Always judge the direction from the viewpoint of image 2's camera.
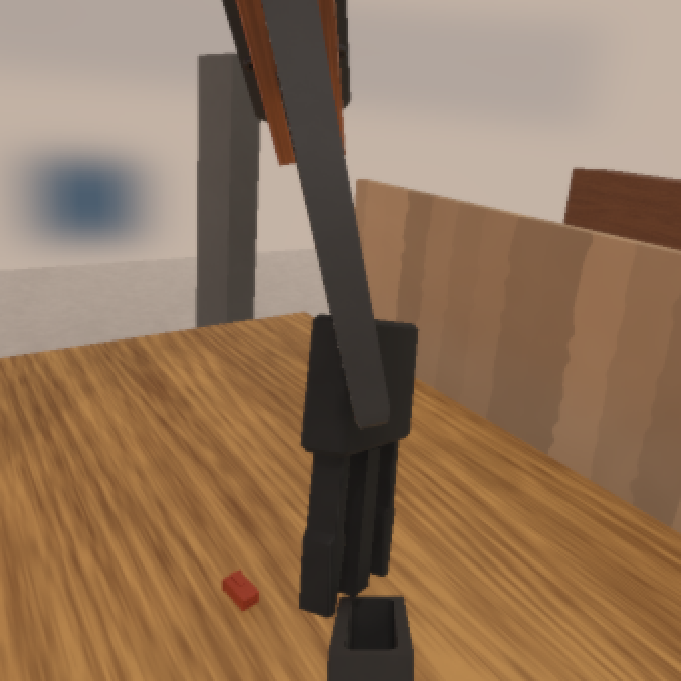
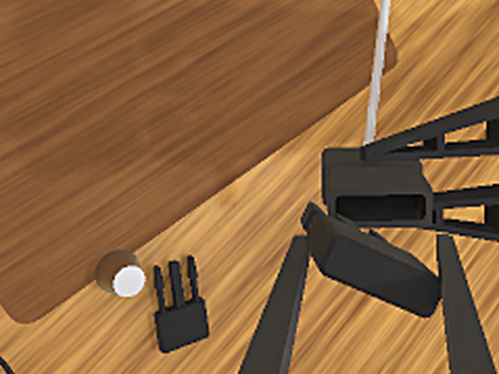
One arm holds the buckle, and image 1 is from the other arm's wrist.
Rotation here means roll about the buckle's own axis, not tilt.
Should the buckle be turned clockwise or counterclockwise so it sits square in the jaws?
counterclockwise

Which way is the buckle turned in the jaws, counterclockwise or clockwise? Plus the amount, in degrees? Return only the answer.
clockwise, 27°
